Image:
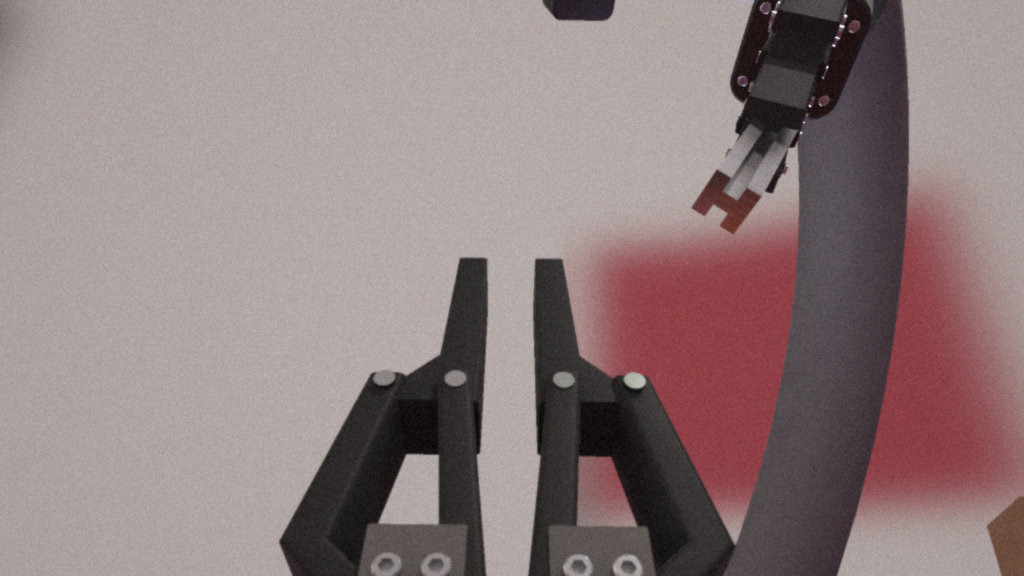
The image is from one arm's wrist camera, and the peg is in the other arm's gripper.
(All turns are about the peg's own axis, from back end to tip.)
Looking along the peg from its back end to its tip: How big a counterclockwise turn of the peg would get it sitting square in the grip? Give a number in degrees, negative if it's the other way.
-15
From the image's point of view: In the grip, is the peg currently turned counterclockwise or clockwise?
clockwise
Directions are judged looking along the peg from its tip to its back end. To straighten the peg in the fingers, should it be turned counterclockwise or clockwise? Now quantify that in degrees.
15 deg counterclockwise
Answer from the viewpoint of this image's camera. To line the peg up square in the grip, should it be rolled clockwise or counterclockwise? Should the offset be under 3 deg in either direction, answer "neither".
counterclockwise
